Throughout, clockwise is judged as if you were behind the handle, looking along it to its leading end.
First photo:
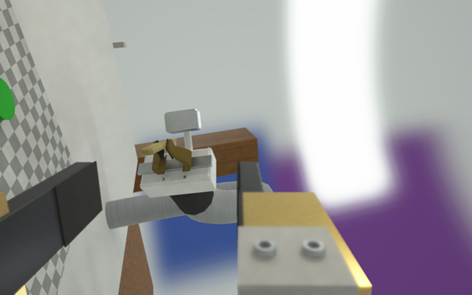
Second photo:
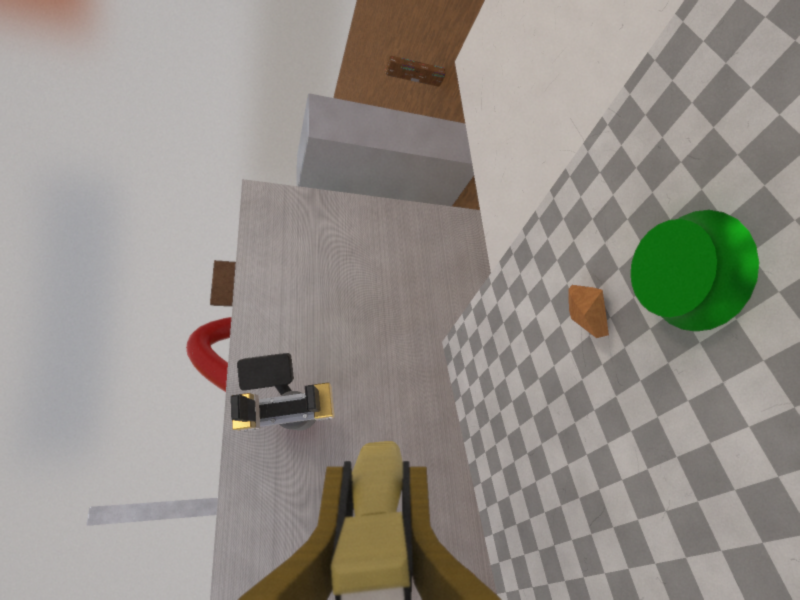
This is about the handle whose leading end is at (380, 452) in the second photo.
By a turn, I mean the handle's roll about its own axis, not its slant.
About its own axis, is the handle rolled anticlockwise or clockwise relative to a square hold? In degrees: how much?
5° anticlockwise

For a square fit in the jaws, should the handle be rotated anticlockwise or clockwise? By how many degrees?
5° clockwise
